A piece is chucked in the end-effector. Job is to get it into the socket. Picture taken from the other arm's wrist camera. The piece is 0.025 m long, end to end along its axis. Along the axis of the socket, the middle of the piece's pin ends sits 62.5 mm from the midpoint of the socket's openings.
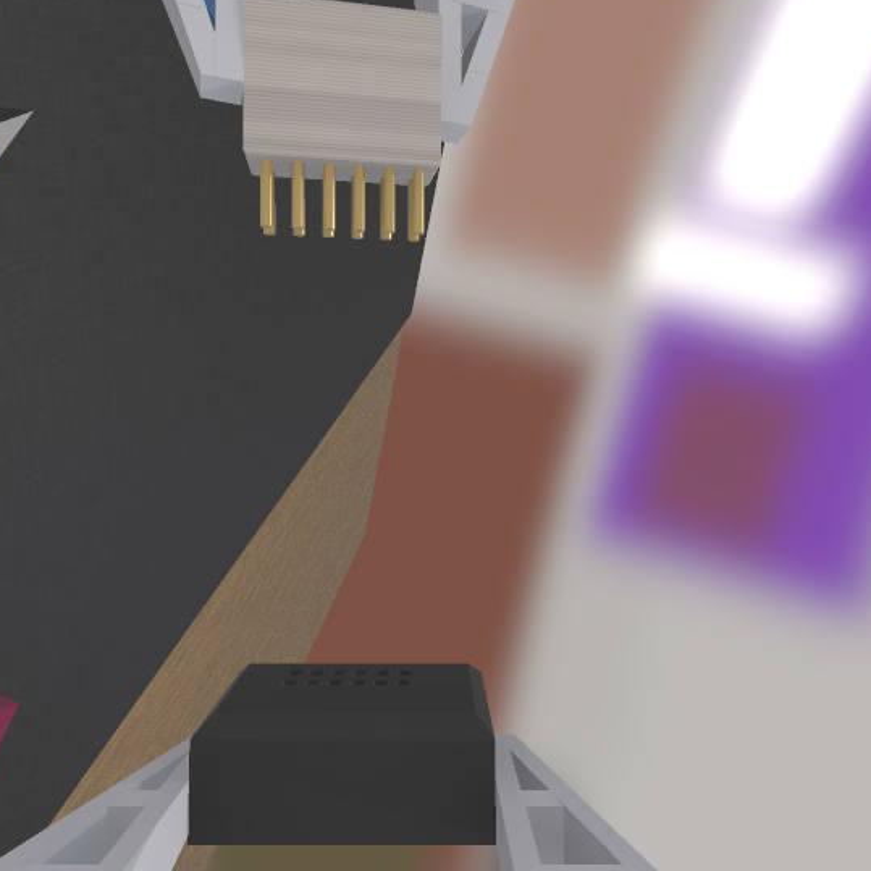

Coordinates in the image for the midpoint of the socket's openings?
(348, 676)

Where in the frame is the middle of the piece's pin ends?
(343, 233)

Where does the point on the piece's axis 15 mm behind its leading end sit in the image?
(343, 106)

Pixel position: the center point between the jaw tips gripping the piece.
(343, 112)

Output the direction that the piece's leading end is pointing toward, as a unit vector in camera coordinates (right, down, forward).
[0.00, 1.00, 0.02]

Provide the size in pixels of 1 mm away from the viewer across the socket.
2.8

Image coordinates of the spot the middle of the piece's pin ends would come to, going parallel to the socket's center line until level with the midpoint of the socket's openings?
(339, 774)

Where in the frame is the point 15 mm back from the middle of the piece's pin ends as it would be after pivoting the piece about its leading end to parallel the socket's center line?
(344, 111)

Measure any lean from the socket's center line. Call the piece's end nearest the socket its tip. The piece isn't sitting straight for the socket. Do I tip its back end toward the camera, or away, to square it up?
Away

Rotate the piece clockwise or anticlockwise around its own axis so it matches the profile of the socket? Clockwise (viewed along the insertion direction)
clockwise

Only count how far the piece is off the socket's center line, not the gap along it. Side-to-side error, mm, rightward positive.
-1 mm

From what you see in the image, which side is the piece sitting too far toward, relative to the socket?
The left

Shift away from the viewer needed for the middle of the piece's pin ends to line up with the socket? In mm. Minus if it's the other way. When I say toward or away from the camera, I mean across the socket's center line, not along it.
26

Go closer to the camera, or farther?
Farther.

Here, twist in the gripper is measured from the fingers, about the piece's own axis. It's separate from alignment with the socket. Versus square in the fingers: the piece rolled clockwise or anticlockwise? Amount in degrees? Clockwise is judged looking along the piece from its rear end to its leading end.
10° clockwise
